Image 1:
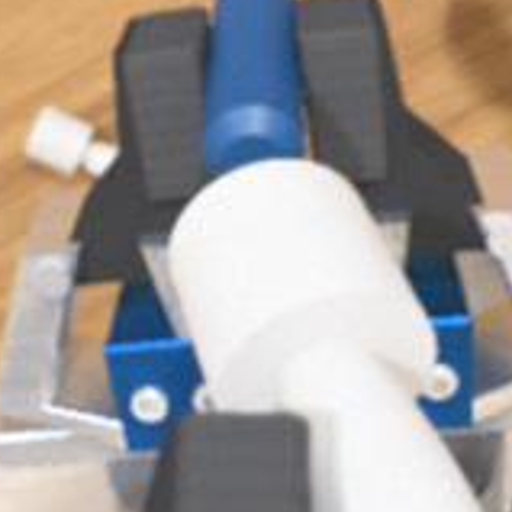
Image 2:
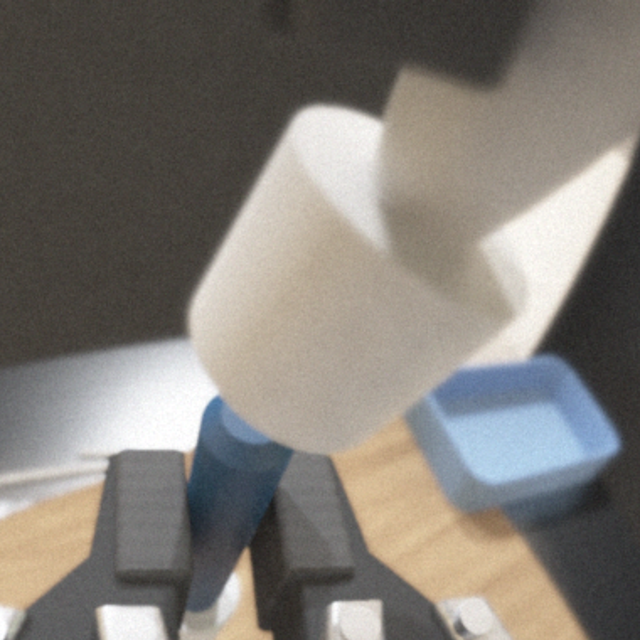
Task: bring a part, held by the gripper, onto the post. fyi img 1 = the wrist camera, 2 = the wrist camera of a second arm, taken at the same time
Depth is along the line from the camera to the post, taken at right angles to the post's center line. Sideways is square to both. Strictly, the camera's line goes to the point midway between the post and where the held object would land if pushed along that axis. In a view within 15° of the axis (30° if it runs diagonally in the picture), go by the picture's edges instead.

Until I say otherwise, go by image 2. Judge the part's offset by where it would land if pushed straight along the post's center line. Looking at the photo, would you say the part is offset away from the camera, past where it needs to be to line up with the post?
No
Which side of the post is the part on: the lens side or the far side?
the lens side
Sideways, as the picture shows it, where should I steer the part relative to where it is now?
Further left
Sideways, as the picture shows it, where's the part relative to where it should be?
Too far right
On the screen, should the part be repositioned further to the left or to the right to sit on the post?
It should be repositioned further to the left.
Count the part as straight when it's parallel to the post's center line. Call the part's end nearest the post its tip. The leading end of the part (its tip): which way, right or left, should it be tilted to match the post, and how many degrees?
Right, 16°
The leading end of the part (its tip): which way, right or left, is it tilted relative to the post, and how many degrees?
Left, 16°
